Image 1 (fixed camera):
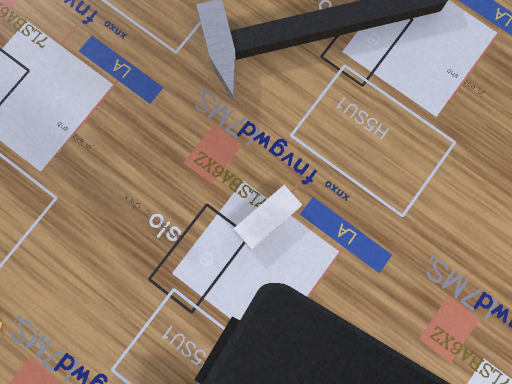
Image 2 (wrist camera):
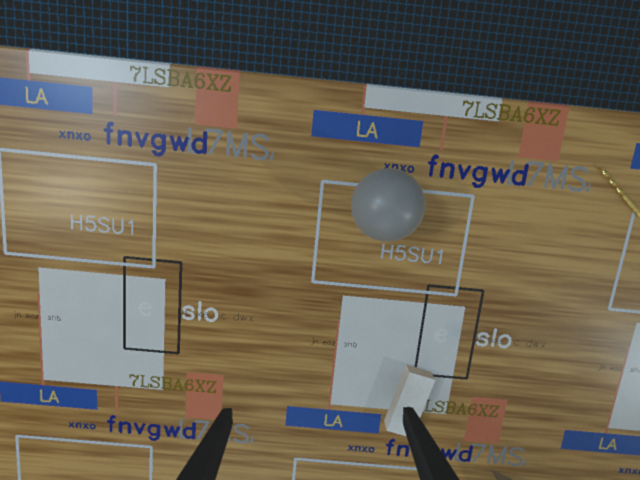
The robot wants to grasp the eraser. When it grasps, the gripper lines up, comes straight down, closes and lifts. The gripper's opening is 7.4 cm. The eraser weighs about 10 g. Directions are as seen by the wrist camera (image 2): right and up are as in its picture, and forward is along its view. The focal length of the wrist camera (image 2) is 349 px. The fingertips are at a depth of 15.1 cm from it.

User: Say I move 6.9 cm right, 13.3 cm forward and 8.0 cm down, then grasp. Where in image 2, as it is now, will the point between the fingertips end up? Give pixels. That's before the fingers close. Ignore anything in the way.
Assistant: (403, 431)

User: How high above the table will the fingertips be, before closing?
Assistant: 0.5 cm

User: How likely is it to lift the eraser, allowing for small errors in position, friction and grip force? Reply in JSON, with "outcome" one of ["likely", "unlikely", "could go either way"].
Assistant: {"outcome": "could go either way"}
